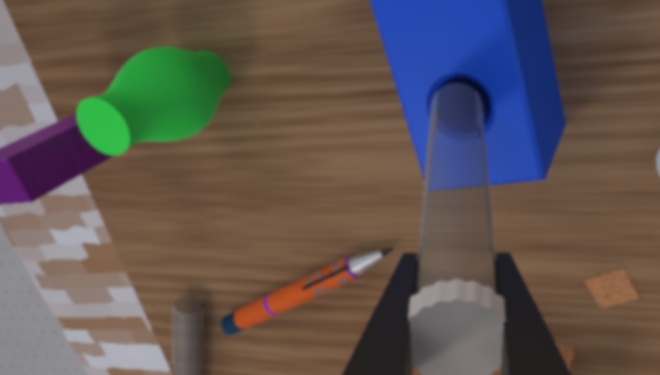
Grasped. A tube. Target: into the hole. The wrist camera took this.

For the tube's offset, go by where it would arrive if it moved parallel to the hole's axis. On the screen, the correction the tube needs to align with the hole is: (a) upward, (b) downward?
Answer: (b) downward
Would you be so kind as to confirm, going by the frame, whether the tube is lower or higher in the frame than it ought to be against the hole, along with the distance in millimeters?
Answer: Higher, 2 mm
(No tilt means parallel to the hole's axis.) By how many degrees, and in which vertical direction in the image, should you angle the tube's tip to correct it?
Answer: 2° down
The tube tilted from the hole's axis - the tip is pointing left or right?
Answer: left
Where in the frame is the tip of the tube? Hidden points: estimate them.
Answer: (456,106)
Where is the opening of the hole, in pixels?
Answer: (460,107)
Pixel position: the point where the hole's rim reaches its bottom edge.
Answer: (460,135)
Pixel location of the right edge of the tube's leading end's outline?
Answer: (479,105)
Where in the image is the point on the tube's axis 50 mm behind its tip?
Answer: (456,181)
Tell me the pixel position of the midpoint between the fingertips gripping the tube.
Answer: (456,266)
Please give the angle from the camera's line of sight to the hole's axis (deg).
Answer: 27°
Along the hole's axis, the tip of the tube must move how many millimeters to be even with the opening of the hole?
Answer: 5 mm
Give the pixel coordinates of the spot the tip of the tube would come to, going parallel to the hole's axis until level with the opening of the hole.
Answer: (460,101)
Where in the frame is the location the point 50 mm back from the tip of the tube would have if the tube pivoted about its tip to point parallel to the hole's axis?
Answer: (402,171)
